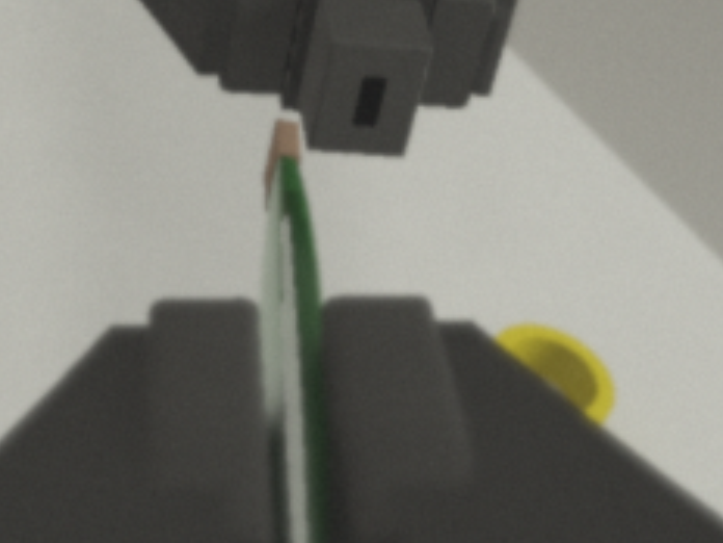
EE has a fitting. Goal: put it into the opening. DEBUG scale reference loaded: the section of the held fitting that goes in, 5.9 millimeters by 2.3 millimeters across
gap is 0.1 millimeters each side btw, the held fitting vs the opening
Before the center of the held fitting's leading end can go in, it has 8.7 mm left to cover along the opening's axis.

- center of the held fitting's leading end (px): (281, 148)
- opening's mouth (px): (369, 102)
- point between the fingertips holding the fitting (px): (289, 393)
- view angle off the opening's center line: 36.4°
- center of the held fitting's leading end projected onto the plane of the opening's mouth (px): (272, 96)
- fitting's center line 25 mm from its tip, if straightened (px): (311, 323)

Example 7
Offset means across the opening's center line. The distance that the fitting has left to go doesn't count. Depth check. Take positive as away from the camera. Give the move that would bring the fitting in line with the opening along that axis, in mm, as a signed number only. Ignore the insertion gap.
+3.2

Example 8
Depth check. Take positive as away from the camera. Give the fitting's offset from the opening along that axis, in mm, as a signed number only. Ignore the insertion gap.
-3.2

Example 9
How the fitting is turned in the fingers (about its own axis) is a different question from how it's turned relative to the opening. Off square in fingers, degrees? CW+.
+12.0°

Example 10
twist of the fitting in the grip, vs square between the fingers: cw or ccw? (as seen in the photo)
cw

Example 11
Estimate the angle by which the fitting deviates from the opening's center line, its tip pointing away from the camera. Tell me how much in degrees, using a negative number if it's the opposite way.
20.4

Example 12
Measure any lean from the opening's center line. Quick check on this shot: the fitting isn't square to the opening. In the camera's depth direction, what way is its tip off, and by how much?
Away from the camera, 20.4°

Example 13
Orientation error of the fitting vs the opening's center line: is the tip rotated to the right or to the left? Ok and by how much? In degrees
1.2° right
